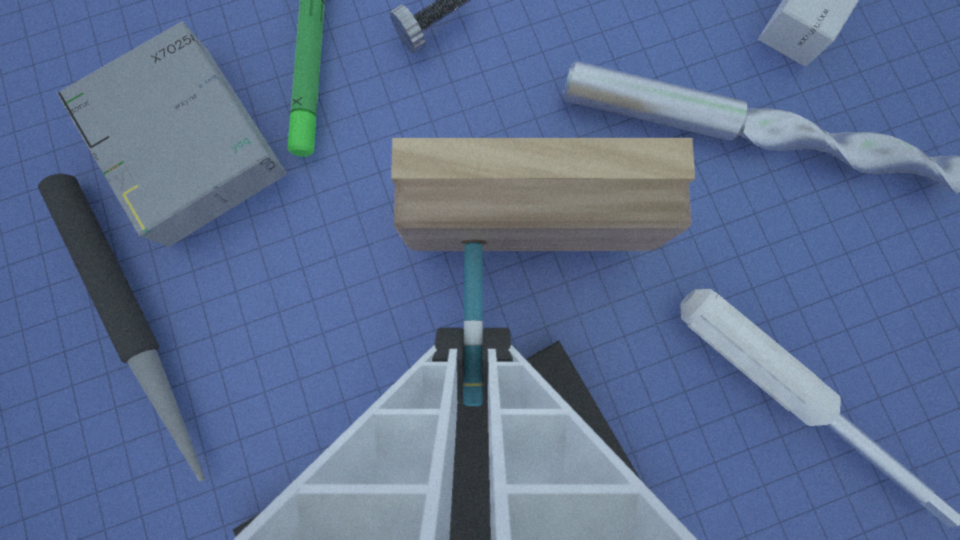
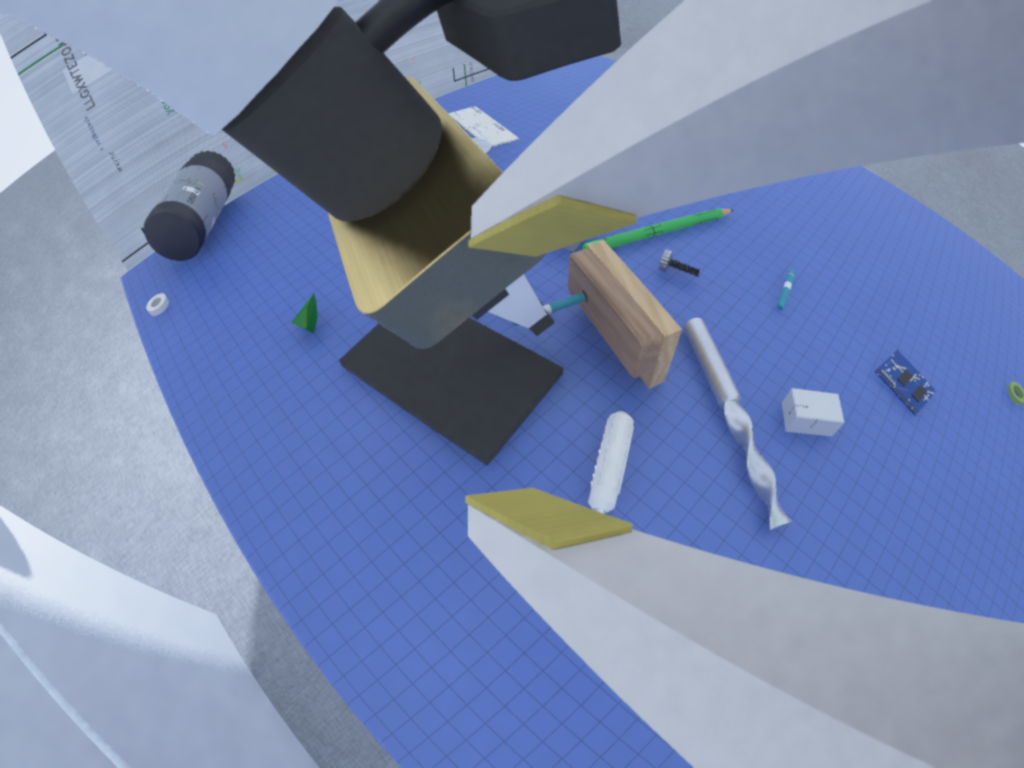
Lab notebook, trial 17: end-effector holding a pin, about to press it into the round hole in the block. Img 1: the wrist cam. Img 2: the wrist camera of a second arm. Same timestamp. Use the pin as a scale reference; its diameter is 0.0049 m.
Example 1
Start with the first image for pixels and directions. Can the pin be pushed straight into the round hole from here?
Yes. It's lined up and straight, so slide it straight in.
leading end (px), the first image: [473, 243]
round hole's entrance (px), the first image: [474, 242]
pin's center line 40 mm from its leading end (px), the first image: [473, 396]
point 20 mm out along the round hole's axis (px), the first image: [474, 317]
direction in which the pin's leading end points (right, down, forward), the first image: [0.00, -0.98, 0.17]
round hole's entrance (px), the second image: [584, 296]
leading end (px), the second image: [583, 296]
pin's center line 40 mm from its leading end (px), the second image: [516, 320]
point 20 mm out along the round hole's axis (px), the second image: [551, 308]
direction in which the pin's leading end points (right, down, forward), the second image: [0.91, -0.36, 0.21]
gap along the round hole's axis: 0.0002 m
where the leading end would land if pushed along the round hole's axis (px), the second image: [584, 296]
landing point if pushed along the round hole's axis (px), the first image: [473, 242]
